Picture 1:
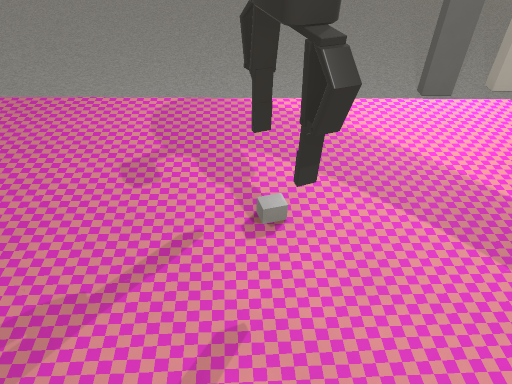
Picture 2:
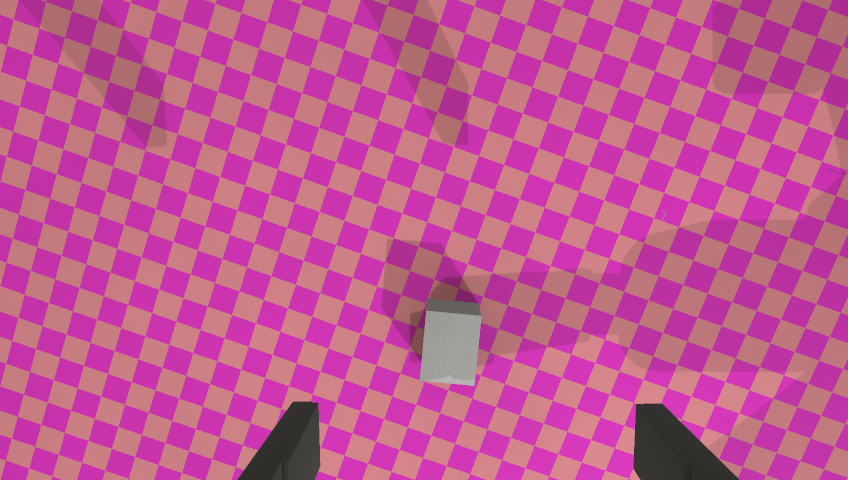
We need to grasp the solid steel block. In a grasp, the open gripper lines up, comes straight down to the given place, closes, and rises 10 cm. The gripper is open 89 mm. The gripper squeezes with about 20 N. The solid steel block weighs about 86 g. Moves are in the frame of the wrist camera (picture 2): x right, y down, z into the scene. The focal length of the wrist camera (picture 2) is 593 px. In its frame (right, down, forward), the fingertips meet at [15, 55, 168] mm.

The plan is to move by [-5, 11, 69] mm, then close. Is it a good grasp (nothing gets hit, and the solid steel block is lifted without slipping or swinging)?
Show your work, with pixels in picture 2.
Open fingertips: [338, 406] and [561, 407]
Their height above the table: 5 mm
Way in: clear.
Between the pads: nothing. They close 5 mm to the side of it.
Answer: No
